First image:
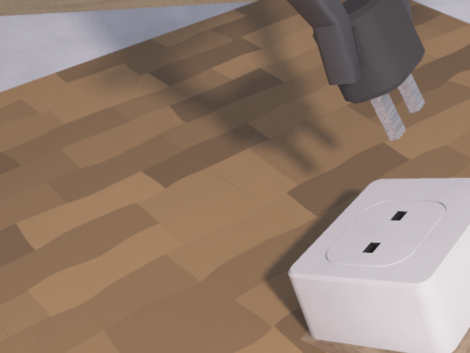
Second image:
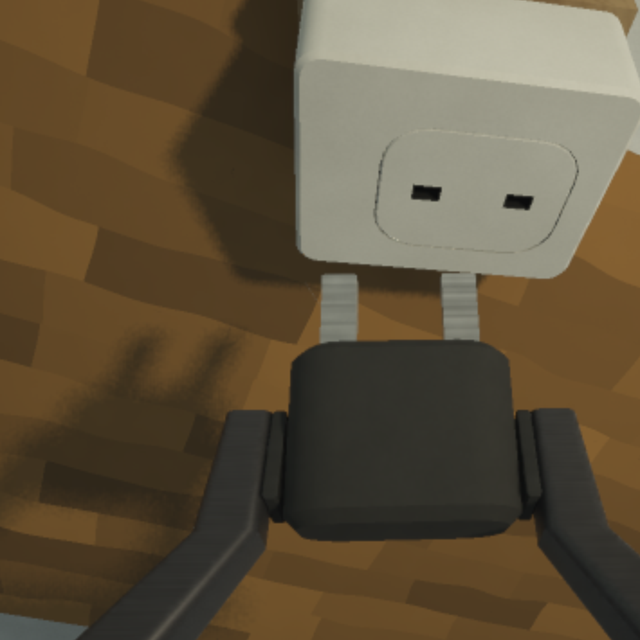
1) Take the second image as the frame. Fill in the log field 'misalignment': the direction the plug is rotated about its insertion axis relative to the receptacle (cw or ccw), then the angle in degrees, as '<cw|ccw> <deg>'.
ccw 7
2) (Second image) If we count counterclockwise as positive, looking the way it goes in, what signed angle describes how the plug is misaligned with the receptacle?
7°
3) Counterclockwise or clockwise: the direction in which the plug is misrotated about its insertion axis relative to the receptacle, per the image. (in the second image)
counterclockwise
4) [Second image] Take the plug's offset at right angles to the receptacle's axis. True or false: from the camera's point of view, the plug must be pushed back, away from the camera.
True
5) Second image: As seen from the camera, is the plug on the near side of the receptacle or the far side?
near
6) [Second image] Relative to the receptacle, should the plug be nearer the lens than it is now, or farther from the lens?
Farther
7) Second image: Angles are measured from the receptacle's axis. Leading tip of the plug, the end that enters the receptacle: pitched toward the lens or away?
Toward the lens
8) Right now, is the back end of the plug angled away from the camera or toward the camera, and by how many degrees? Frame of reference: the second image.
Away from the camera, 10 degrees
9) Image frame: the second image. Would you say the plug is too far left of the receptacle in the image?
Yes
